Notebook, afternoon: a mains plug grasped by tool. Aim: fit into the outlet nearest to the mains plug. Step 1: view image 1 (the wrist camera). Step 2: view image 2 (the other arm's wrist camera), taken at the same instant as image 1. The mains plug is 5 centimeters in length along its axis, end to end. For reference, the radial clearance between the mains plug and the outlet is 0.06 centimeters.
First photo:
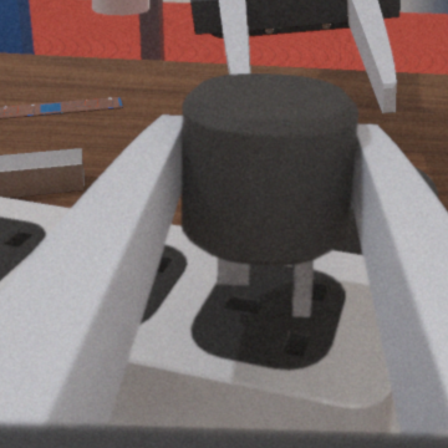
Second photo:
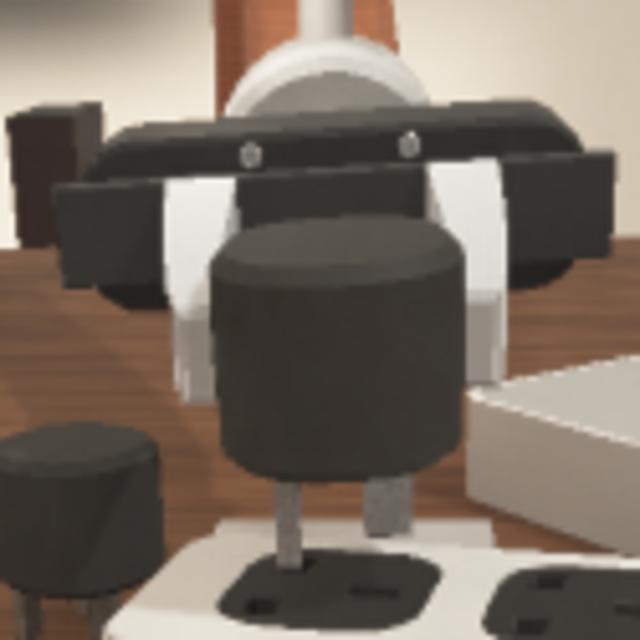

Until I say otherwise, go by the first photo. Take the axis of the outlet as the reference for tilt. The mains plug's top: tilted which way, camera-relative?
Away from the camera.
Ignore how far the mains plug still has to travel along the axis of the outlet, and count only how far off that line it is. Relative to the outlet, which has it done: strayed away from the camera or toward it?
toward
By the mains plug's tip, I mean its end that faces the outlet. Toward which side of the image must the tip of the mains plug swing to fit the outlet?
Right
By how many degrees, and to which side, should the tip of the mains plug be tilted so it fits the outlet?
2° to the right
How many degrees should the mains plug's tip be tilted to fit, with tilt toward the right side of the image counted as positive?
2°
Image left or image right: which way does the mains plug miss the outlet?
Image left
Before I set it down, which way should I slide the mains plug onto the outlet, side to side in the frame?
Right
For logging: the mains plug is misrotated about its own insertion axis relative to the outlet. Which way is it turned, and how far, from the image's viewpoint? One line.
counterclockwise 15 degrees
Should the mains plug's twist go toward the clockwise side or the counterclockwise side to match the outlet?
clockwise
